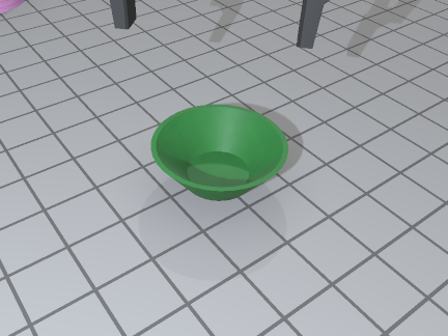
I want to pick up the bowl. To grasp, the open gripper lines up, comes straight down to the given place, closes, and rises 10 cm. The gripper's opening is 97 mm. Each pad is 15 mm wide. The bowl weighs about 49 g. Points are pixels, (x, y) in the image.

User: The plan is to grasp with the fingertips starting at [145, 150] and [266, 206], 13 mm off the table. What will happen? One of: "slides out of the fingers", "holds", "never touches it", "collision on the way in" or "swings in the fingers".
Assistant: holds
